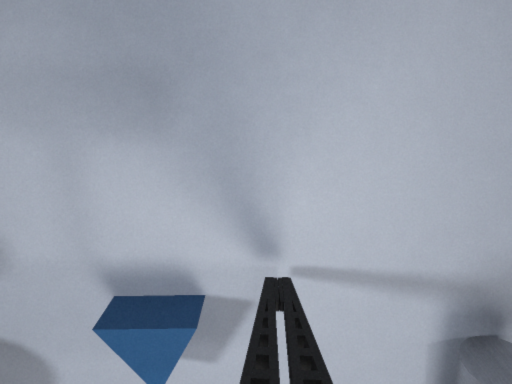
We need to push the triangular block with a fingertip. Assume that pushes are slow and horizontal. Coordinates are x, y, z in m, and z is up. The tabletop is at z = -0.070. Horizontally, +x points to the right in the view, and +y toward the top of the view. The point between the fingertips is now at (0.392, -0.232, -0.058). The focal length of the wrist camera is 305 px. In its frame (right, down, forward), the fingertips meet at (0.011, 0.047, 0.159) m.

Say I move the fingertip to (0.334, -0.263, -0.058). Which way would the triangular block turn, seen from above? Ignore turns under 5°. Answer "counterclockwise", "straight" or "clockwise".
counterclockwise
